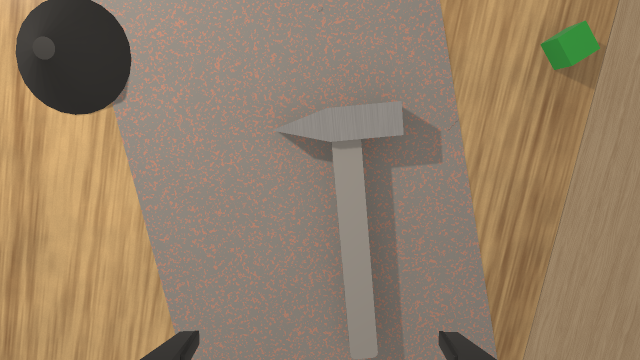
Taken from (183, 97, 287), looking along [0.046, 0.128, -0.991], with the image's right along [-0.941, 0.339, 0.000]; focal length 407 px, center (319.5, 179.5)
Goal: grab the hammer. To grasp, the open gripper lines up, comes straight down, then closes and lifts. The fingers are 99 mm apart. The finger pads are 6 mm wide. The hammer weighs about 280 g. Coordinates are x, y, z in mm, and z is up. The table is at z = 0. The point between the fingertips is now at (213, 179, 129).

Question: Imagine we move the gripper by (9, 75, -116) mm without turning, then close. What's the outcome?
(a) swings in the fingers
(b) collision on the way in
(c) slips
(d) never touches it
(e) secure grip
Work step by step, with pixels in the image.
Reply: Open fingertips: (274, 349) and (411, 349)
Their height above the table: 12 mm
Way in: clear.
The fingers overlap it by 4 mm from their tips.
Width at the pads: 19 mm
Once gripped, the pads press on it head-on.
Weight: about 280 g
Center of mass: (349, 137), 153 mm horizontally from the middle of where it's gripped
That's more twist than the pads can resist.
Answer: a
